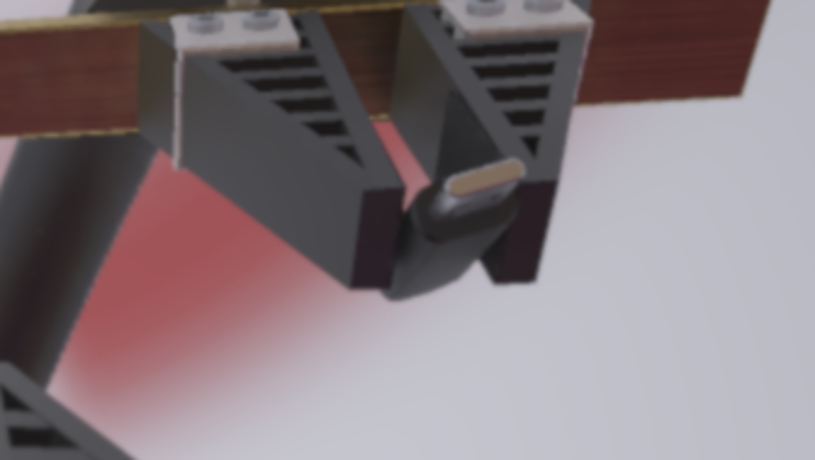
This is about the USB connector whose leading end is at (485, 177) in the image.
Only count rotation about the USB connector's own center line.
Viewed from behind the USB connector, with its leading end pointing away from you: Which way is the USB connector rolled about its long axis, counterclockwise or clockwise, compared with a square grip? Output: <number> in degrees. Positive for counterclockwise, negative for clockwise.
-15
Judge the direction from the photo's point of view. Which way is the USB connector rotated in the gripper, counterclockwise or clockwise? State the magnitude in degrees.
counterclockwise, 15°
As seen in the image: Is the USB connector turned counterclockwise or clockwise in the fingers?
counterclockwise
